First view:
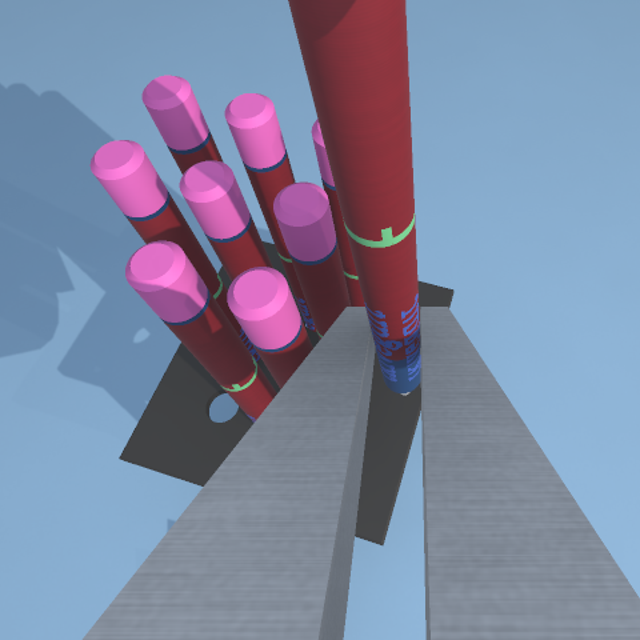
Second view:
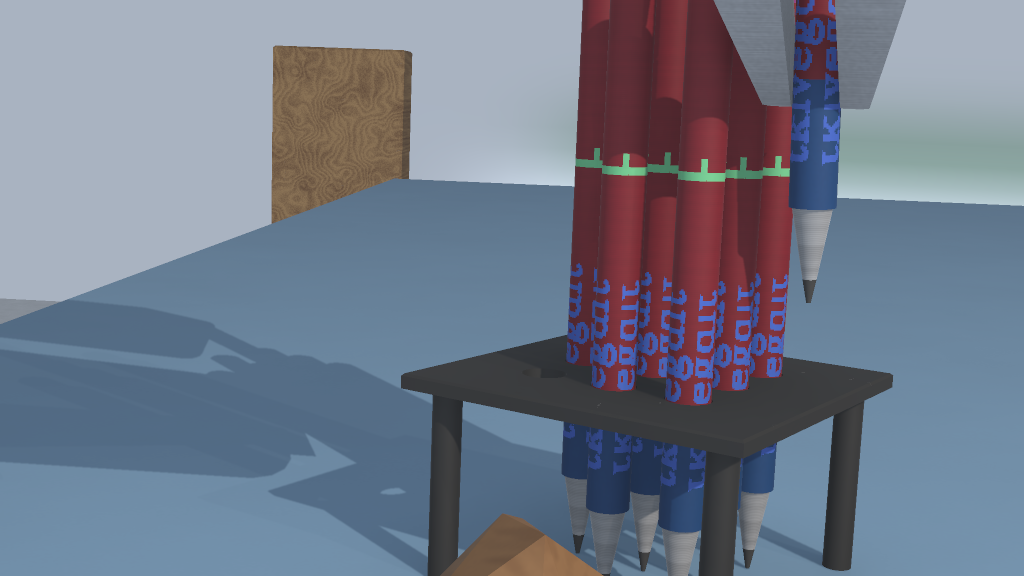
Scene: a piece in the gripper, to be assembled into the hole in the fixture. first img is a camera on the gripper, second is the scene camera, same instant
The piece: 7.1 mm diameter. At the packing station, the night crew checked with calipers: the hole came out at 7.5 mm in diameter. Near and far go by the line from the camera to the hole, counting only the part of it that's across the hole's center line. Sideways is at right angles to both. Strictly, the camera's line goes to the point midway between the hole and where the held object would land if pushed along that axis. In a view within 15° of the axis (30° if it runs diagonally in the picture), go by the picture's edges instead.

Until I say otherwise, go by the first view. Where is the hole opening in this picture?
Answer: (222, 405)
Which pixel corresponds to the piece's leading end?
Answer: (405, 394)
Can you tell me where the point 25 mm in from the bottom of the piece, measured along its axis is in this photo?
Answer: (399, 355)
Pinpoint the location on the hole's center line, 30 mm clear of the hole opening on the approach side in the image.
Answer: (176, 359)
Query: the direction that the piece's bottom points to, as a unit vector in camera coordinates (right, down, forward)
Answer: [0.03, 0.49, 0.87]
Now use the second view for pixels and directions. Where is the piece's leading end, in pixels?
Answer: (808, 302)
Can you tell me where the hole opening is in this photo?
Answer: (544, 373)
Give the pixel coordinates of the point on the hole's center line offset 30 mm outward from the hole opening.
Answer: (552, 192)
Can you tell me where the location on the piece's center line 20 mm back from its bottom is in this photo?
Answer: (813, 171)
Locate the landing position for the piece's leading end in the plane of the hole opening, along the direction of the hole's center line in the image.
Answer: (801, 404)
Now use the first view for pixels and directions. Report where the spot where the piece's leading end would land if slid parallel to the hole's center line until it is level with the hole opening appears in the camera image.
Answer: (406, 416)
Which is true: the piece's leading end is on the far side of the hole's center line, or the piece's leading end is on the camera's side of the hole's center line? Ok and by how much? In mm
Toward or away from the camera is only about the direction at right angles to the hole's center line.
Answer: 24.2 mm to the camera's side
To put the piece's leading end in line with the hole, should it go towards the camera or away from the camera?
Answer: away
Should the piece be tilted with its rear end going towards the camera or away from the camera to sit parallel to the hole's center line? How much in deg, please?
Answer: 1.5 deg away
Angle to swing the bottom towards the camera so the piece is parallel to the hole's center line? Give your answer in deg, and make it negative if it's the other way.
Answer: 1.5
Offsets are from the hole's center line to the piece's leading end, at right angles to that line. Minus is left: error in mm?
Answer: 34.7 mm
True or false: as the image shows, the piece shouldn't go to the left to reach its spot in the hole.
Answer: False
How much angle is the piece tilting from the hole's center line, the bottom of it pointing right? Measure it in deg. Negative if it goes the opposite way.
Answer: 2.6
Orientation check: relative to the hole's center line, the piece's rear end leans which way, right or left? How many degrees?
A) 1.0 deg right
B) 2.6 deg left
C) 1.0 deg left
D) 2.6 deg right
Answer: B
